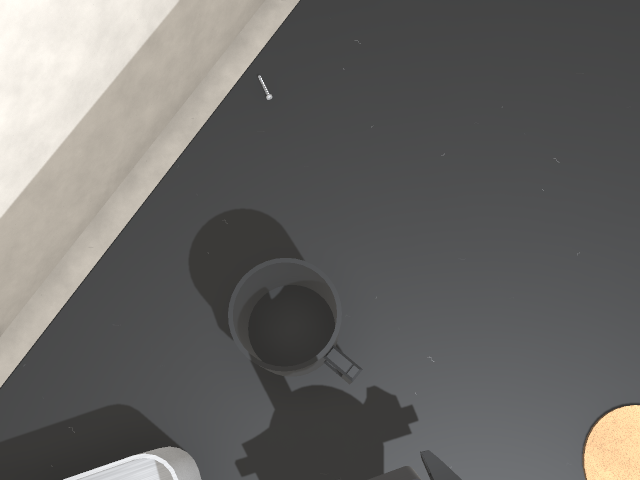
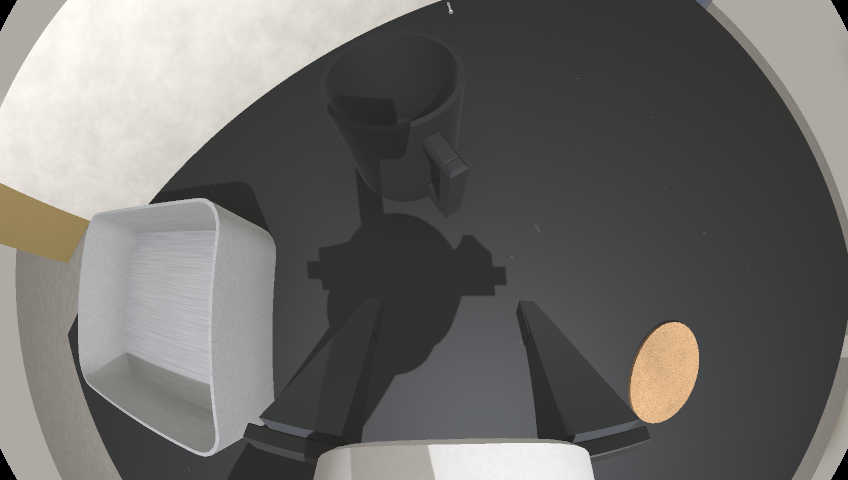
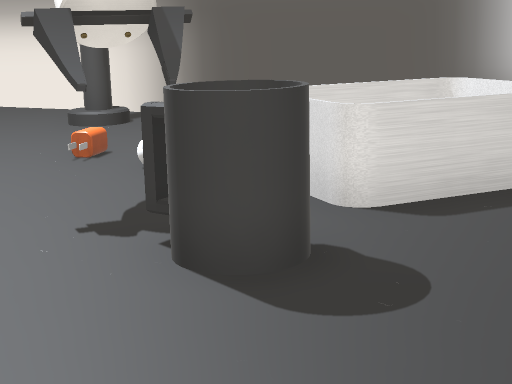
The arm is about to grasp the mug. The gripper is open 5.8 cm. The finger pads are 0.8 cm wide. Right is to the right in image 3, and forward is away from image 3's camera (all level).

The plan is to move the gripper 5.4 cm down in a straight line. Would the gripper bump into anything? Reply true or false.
false
